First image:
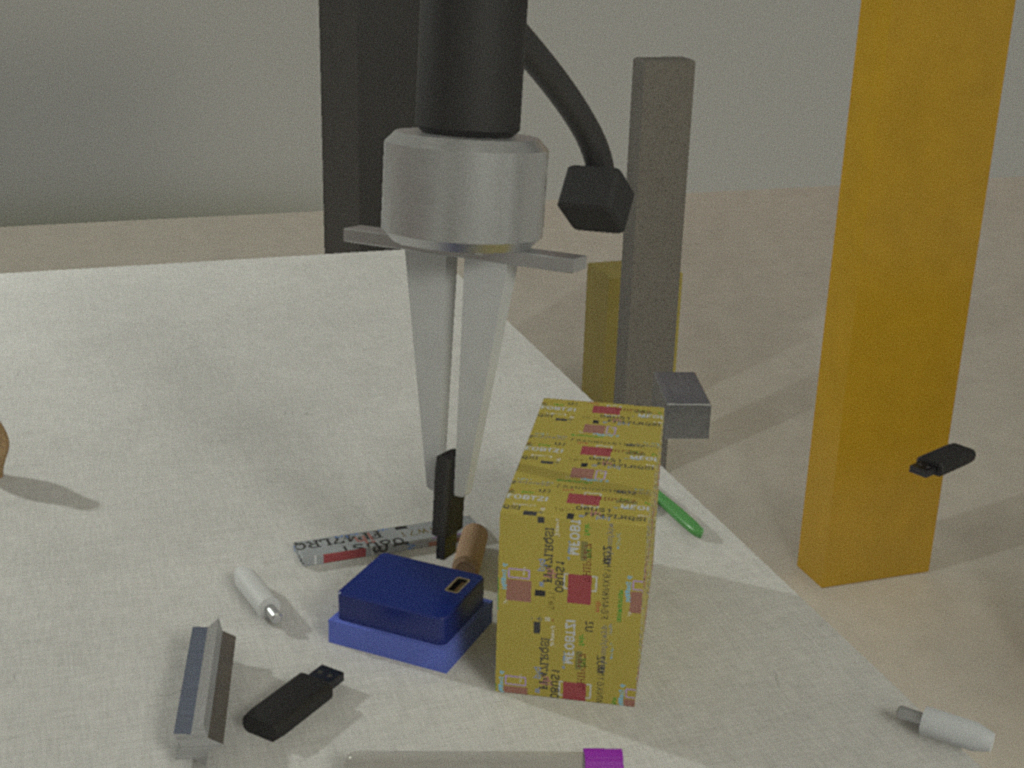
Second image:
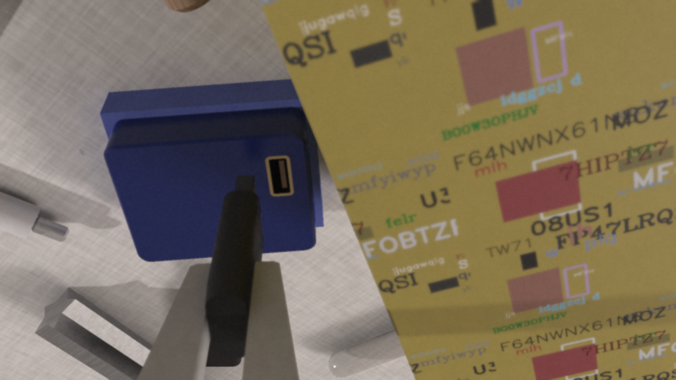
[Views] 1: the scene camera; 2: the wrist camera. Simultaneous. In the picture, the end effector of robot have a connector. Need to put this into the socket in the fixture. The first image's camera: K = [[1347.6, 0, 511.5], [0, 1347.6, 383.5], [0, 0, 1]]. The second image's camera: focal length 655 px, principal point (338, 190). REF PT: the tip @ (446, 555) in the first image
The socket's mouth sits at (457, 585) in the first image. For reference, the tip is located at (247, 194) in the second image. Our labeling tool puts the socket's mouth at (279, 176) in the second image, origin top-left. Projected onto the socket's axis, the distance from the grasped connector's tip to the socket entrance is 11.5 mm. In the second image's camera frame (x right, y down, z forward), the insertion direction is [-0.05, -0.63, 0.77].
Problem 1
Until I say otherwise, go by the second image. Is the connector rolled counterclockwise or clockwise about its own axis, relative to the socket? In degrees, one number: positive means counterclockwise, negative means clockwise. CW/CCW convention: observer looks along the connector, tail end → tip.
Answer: -2
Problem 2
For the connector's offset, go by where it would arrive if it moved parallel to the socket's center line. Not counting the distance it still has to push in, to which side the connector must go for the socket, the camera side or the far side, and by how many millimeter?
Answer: To the far side, 2.4 mm.
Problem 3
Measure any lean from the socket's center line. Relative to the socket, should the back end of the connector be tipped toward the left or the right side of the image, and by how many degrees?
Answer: Toward the right side, 2 degrees
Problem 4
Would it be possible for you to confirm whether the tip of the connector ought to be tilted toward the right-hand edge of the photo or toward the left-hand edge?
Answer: It ought to be tilted toward the left-hand edge.
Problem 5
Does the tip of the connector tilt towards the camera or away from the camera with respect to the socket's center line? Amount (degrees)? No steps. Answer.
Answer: 6° away
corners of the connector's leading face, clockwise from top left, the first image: (435, 558), (447, 550), (456, 552), (444, 560)
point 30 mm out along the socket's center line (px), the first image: (458, 526)
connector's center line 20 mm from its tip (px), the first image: (448, 514)
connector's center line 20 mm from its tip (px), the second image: (241, 240)
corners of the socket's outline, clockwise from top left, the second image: (268, 159), (286, 157), (290, 192), (273, 194)
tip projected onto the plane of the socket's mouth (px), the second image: (250, 167)
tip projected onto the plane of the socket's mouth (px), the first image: (445, 577)
